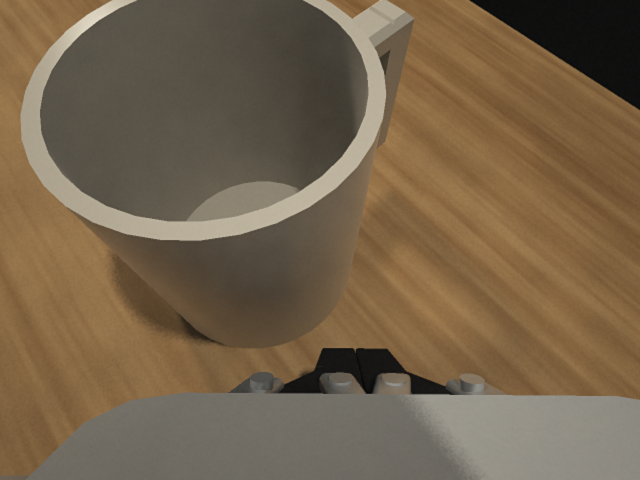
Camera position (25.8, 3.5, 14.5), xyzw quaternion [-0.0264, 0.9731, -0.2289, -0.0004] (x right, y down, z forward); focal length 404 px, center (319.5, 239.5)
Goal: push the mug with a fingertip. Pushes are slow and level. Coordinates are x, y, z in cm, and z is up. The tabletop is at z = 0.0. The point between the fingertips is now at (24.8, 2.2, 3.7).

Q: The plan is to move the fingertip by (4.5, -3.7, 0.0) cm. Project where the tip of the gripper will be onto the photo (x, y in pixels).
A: (203, 244)

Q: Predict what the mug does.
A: It slides, and turns clockwise by about 40° (seen from above).

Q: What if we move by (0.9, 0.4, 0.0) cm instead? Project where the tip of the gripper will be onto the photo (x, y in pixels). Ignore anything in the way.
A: (317, 401)

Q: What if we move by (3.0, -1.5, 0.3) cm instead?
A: (241, 317)
